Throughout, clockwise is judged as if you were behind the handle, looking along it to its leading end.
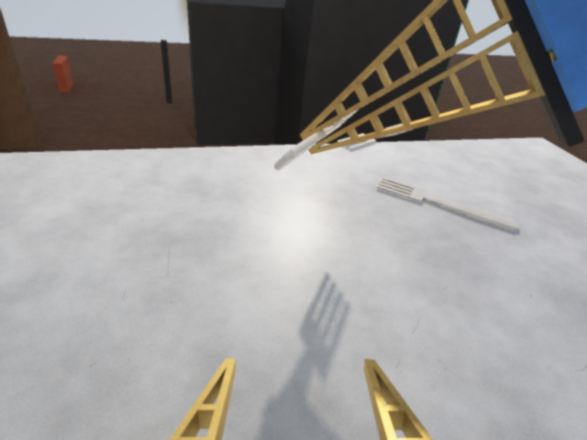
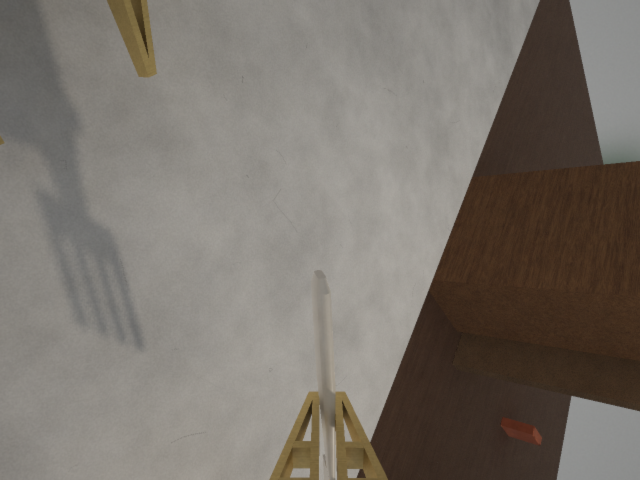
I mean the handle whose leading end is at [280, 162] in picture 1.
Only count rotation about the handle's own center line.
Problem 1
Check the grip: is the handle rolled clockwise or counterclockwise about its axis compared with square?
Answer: clockwise
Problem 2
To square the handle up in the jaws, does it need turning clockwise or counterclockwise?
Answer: counterclockwise
